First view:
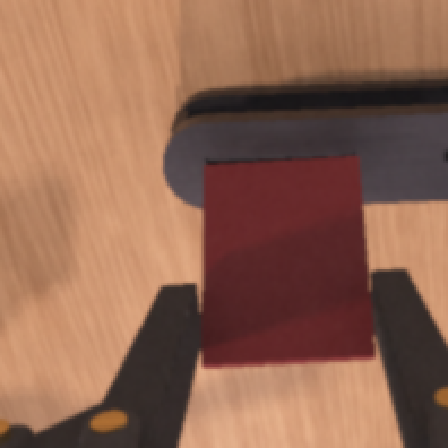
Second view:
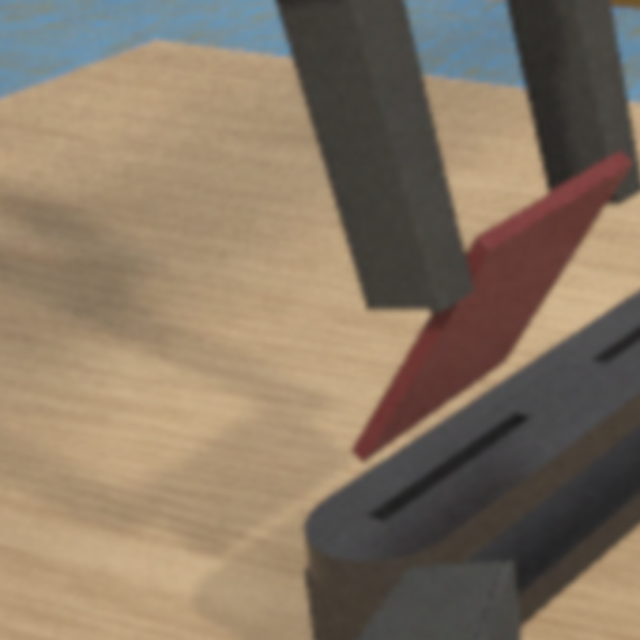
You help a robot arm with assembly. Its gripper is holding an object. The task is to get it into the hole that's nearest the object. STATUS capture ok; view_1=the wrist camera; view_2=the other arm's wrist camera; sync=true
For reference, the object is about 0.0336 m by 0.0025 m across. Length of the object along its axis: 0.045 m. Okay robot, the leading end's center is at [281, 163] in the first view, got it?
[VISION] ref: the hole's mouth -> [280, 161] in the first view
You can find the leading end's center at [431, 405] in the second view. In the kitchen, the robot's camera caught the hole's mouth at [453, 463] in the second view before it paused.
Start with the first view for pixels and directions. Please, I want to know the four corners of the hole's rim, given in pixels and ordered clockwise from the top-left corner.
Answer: [205, 158], [355, 152], [355, 165], [206, 171]
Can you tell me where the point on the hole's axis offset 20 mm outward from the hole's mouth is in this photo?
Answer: [280, 201]
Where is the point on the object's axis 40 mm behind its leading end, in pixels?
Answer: [287, 338]
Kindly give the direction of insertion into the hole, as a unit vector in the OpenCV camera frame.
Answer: [-0.02, -0.53, 0.85]
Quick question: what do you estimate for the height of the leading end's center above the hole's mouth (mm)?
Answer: 9 mm
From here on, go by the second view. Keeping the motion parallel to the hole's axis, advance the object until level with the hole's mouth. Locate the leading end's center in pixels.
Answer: [436, 456]
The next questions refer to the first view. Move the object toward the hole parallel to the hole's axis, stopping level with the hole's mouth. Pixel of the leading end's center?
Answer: [281, 147]
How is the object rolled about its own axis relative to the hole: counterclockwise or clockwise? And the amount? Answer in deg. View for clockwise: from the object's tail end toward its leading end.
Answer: Counterclockwise, 2 degrees
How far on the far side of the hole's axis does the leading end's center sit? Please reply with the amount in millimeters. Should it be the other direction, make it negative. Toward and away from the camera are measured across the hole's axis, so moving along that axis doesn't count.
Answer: -3
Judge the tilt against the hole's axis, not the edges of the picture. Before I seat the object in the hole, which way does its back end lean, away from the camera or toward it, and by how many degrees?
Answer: Away from the camera, by 34 degrees.
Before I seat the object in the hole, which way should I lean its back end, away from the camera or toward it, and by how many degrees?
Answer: Toward the camera, by 34 degrees.
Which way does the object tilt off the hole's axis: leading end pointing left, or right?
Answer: Left
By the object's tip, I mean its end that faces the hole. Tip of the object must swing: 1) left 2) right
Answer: 2
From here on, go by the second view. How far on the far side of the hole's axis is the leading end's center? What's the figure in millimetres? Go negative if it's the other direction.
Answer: 3
